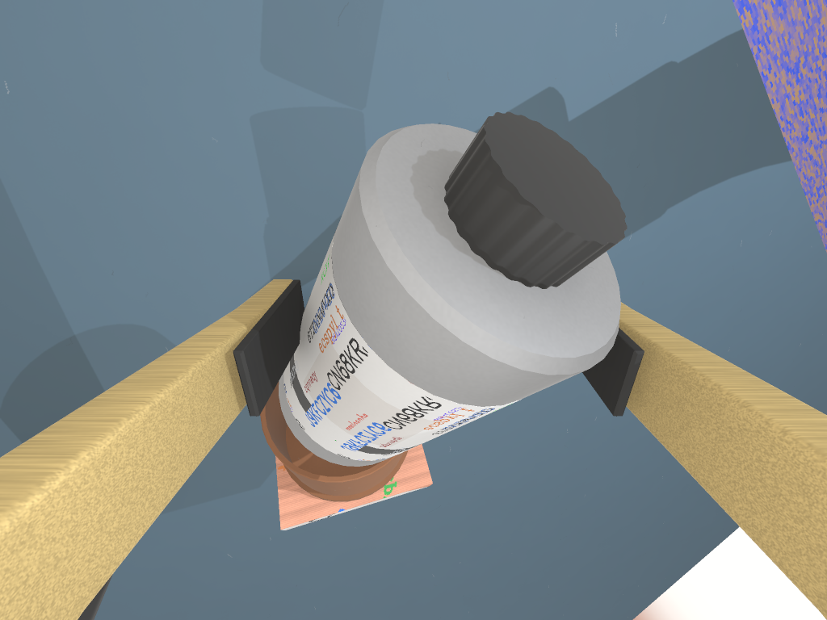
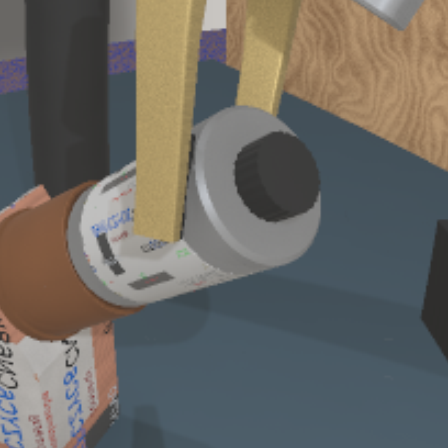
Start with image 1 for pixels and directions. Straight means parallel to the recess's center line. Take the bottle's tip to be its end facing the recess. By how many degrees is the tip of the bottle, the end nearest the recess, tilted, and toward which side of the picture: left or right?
18° to the left

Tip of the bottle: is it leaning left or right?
Left.

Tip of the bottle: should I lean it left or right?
Right.

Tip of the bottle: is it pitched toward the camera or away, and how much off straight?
Away, 4°

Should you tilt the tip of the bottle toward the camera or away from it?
toward

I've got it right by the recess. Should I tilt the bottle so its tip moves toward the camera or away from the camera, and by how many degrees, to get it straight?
Tip toward the camera, 4°

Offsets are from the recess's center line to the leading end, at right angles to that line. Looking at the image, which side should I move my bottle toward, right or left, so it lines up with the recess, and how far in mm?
Left, 5.6 mm

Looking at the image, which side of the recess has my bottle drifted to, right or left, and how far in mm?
Right, 5.6 mm
